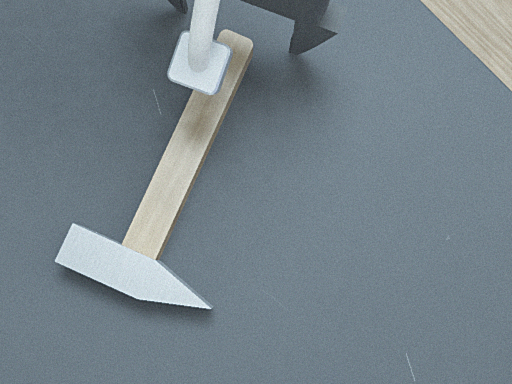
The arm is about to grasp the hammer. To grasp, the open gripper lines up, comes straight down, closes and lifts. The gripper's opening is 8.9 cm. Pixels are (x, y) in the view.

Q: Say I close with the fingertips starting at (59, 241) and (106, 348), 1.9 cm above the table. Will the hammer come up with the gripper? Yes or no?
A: No
